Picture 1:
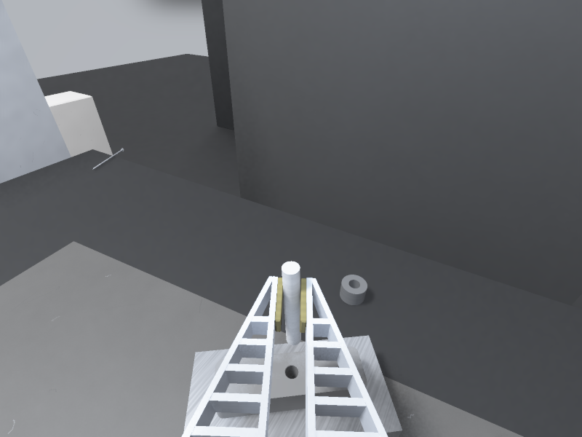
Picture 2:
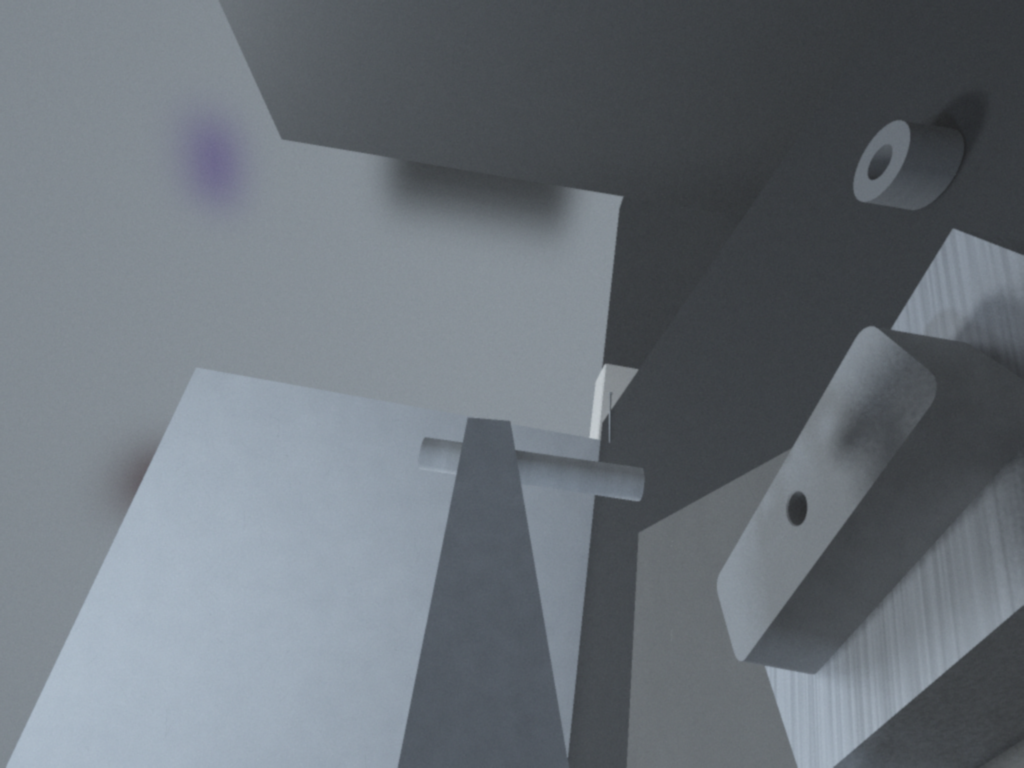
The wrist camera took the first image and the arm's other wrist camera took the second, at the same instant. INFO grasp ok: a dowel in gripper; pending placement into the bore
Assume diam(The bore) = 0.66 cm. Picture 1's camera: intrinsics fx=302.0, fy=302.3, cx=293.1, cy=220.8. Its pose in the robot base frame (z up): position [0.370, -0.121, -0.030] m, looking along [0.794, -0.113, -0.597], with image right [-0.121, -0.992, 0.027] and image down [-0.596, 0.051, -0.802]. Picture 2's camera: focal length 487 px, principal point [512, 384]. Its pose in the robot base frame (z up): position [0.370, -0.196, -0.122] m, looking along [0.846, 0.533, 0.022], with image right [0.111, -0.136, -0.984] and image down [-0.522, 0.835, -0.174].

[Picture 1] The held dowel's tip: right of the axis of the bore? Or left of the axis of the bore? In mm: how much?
right, 0.1 mm

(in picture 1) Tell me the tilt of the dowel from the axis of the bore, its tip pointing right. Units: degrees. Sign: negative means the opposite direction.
+3

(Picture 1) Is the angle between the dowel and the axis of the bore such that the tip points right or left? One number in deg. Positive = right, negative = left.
+3

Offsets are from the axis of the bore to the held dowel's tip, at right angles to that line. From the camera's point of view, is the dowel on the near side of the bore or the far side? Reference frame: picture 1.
The near side.

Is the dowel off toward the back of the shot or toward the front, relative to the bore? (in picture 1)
Toward the front
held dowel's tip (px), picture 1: [293, 338]
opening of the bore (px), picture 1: [291, 371]
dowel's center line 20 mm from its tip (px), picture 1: [292, 309]
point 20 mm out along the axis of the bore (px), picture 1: [292, 349]
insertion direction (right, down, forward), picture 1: [-0.03, 0.80, 0.60]
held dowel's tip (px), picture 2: [640, 484]
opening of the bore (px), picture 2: [796, 507]
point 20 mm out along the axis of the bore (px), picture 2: [694, 489]
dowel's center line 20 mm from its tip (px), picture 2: [537, 469]
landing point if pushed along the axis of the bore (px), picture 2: [798, 513]
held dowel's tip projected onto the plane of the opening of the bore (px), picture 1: [291, 374]

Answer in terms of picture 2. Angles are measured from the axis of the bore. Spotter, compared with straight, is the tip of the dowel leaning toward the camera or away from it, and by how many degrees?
Toward the camera, 2°

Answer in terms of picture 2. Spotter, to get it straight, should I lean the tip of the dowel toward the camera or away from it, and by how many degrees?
Away from the camera, 2°

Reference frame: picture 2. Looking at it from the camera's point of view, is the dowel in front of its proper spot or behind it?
front

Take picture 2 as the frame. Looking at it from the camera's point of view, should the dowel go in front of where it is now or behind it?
behind

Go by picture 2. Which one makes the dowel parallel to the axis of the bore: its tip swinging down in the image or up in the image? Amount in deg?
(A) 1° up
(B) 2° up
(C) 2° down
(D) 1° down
C

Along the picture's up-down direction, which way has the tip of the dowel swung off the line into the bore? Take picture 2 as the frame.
Upward
